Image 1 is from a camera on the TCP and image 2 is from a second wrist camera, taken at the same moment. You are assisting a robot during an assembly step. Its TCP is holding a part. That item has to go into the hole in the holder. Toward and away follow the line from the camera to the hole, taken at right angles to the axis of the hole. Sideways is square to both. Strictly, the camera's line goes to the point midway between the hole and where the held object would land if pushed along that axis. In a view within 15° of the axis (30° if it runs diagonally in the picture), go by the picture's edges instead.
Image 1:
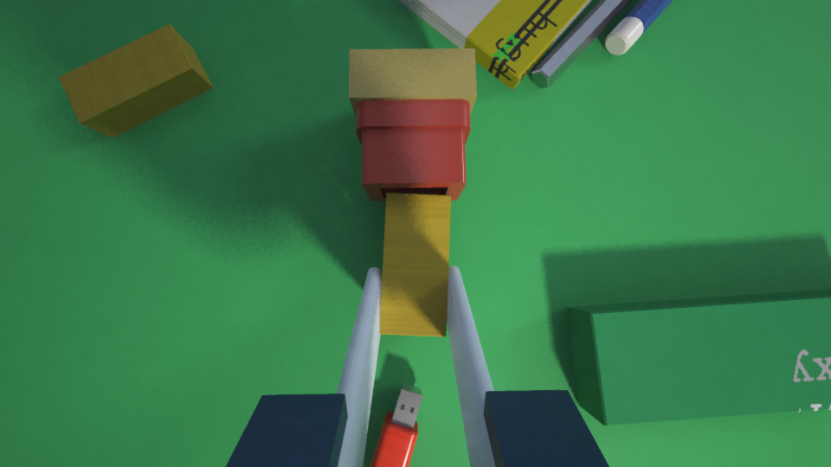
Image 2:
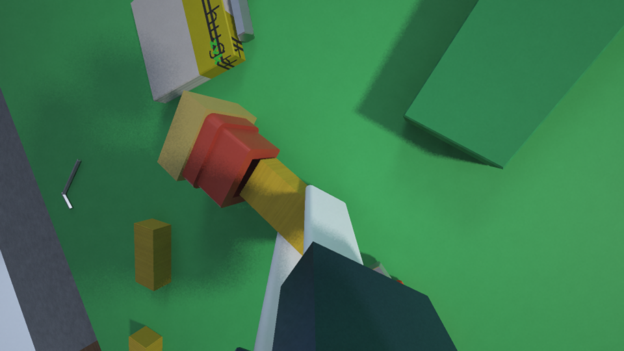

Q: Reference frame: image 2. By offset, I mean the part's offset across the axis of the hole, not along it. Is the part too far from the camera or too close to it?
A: Too far from the camera, by 1 mm.
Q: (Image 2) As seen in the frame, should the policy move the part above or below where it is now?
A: Below
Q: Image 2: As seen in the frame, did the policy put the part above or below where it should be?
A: Above
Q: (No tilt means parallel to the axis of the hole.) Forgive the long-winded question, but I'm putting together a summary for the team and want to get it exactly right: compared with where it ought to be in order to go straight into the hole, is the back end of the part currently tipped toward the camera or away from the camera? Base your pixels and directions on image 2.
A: Away
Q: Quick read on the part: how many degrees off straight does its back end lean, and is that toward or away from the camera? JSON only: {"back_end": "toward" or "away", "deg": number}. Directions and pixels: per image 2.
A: {"back_end": "away", "deg": 3.4}
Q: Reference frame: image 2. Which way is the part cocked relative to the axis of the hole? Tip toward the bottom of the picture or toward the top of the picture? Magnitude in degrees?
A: 1.9° up
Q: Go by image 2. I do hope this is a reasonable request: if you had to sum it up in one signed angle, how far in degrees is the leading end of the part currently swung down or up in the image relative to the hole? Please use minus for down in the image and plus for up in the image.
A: +1.9°
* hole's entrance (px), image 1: (414, 193)
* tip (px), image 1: (418, 197)
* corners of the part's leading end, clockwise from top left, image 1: (386, 192), (451, 194), (447, 202), (389, 199)
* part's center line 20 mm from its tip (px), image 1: (416, 252)
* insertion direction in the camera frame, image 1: [-0.01, -0.99, 0.13]
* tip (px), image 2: (257, 175)
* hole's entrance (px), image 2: (251, 177)
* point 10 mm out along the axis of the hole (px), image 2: (266, 189)
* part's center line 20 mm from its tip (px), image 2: (286, 201)
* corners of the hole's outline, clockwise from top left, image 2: (252, 159), (270, 158), (251, 192), (232, 197)
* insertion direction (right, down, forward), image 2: [-0.76, -0.59, 0.28]
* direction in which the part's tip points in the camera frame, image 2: [-0.74, -0.63, 0.23]
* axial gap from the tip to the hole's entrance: 1 mm
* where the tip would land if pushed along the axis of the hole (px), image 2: (256, 174)
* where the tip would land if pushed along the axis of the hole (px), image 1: (418, 194)
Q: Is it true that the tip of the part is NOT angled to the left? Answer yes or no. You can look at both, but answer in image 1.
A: yes
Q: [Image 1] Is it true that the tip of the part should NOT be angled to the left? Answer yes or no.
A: no
